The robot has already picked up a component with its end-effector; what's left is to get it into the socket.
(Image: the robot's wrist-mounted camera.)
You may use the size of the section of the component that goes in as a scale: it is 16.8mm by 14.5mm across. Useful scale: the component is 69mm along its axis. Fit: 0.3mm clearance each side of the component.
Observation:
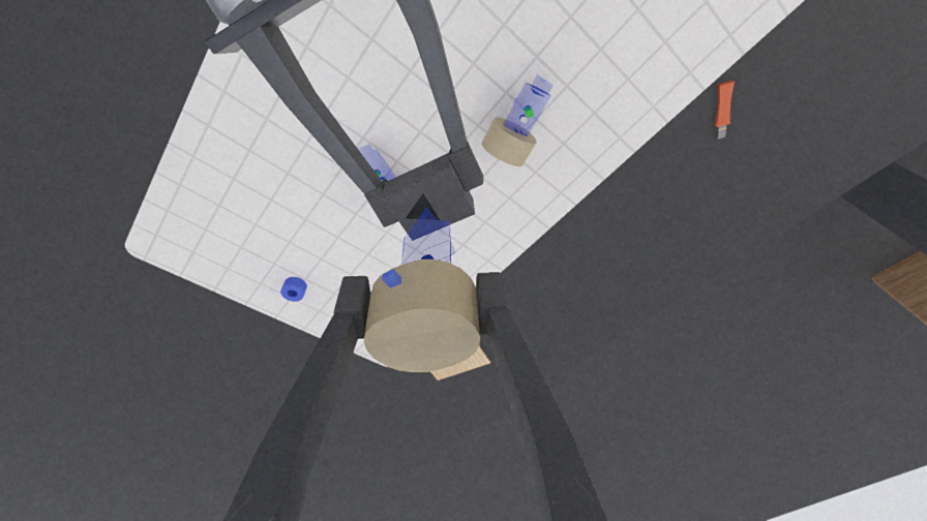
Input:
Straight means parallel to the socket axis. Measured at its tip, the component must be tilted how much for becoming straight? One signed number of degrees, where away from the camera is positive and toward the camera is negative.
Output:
+5.8°

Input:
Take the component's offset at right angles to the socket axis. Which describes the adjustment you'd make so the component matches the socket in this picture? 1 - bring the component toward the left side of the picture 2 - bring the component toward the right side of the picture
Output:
1

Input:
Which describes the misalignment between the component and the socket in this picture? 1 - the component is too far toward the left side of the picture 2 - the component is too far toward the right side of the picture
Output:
2
